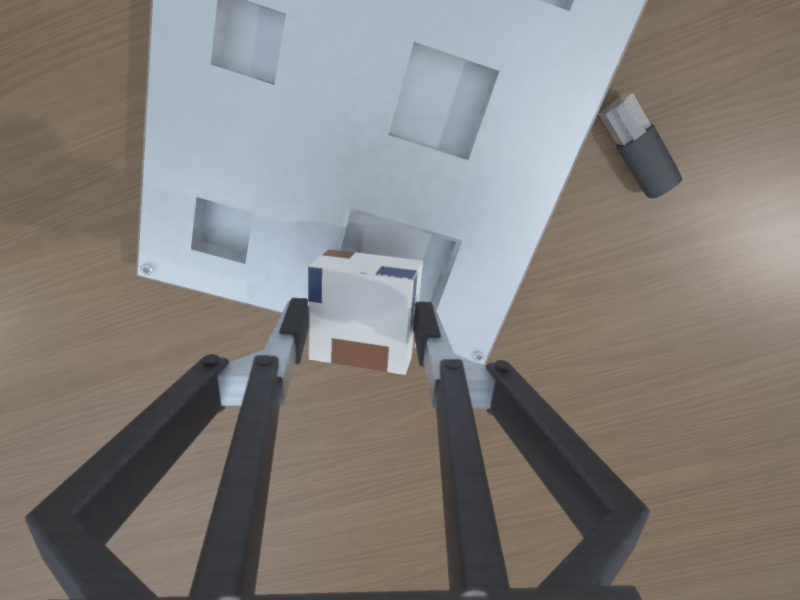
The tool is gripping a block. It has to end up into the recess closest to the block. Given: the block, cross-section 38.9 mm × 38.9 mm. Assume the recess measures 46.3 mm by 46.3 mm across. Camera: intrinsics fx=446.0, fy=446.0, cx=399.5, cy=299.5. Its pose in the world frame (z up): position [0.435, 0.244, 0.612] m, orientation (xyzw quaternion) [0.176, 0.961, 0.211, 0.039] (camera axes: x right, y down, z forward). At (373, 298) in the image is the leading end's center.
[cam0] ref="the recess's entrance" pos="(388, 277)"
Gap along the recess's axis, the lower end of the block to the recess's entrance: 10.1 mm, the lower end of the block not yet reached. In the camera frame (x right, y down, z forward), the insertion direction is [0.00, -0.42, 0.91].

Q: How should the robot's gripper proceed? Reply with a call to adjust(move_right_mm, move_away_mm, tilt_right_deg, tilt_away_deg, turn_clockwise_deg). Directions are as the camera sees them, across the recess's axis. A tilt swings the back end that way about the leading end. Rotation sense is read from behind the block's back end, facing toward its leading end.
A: adjust(5.7, -6.2, 11, 2, 13)
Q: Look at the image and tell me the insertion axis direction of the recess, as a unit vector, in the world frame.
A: [0.00, 0.00, -1.00]
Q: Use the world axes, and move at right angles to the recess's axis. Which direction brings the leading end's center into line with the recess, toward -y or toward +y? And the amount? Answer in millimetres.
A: -y, 2.9 mm
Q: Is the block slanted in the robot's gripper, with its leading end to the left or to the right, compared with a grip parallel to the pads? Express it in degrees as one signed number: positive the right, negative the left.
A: +14.5
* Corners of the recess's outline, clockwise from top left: (349, 212), (456, 243), (422, 335), (325, 309)
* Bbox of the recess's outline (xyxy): [325, 212, 456, 335]
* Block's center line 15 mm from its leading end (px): (364, 312)
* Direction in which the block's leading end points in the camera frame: [0.18, -0.36, 0.91]
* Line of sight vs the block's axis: 25.4 degrees
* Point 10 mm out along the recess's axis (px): (388, 286)
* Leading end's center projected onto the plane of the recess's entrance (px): (374, 289)
